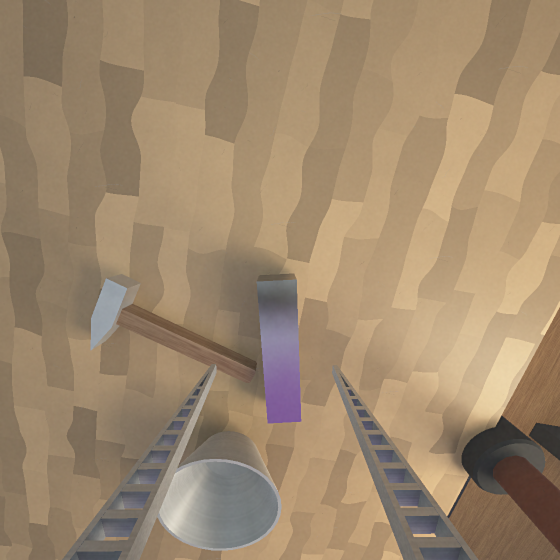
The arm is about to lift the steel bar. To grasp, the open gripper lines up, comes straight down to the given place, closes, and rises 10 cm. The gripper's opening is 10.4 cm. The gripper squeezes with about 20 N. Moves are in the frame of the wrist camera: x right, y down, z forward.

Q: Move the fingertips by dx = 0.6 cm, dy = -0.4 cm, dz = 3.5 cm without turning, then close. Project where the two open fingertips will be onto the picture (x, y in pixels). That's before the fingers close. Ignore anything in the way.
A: (231, 350) and (329, 351)

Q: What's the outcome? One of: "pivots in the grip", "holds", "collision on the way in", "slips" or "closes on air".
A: holds

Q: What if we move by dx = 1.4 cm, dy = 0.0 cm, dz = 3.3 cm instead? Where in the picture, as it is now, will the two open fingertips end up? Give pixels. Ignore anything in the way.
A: (239, 355) and (337, 356)

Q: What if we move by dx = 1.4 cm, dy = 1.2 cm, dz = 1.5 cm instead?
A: (235, 374) and (342, 374)

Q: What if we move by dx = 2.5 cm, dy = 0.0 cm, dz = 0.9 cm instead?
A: (245, 364) and (356, 365)
